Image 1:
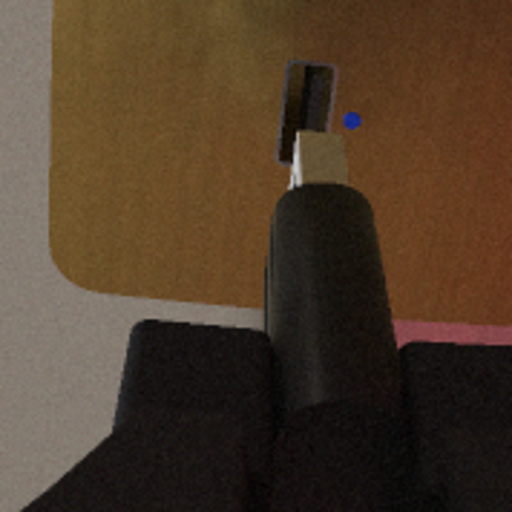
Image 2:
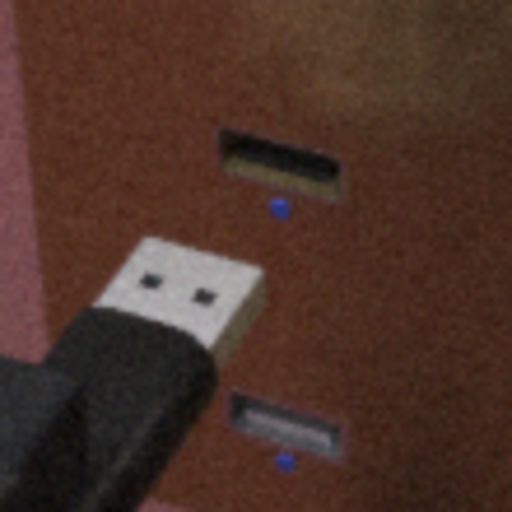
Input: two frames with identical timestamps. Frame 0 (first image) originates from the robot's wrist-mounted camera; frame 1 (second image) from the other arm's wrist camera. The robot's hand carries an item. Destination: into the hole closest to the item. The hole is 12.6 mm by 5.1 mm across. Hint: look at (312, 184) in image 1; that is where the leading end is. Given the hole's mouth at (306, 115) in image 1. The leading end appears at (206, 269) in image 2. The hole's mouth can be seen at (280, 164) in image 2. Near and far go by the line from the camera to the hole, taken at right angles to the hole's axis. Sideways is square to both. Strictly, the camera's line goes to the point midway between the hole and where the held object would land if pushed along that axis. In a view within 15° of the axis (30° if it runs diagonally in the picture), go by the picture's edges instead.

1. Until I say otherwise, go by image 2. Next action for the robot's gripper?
It's lined up and straight, so guide it straight in.
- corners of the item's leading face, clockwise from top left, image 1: (297, 128), (342, 132), (326, 236), (283, 232)
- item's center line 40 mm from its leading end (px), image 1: (334, 468)
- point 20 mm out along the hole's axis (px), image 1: (313, 202)
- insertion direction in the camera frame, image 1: [0.05, -0.39, 0.92]
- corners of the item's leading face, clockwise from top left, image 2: (145, 233), (265, 268), (266, 305), (148, 271)
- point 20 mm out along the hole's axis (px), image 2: (188, 292)
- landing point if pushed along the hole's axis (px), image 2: (280, 164)
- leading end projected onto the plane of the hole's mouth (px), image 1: (306, 115)
